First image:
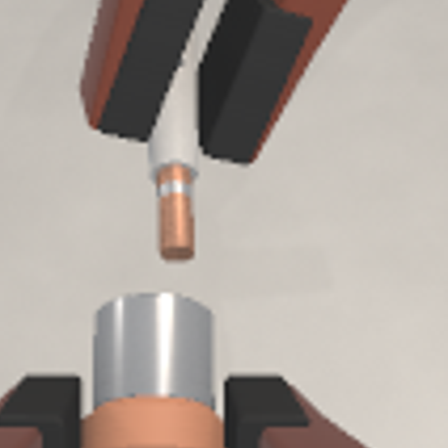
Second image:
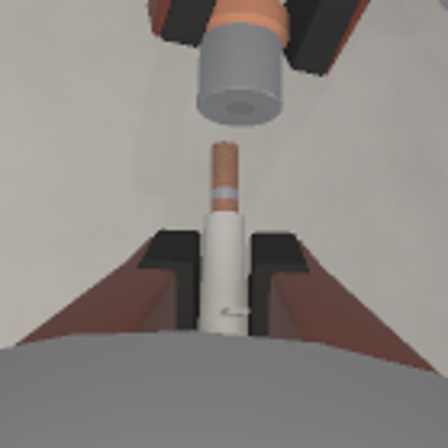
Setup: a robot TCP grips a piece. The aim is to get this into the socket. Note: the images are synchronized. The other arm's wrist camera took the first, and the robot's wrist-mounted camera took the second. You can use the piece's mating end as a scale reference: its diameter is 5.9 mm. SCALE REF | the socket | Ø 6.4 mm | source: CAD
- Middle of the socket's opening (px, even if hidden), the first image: (153, 316)
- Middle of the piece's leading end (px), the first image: (177, 254)
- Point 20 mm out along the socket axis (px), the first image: (154, 208)
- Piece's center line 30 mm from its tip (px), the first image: (170, 108)
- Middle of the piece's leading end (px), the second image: (225, 146)
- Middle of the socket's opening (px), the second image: (239, 108)
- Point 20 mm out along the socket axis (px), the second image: (238, 192)
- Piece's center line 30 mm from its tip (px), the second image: (224, 284)
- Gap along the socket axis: 10.5 mm
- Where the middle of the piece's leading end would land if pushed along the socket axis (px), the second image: (226, 102)
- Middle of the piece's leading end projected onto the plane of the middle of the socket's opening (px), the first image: (177, 312)
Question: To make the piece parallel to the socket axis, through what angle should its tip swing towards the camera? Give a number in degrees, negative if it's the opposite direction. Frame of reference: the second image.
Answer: -2.7
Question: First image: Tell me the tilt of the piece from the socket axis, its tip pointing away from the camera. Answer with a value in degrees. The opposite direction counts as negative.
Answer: -2.2
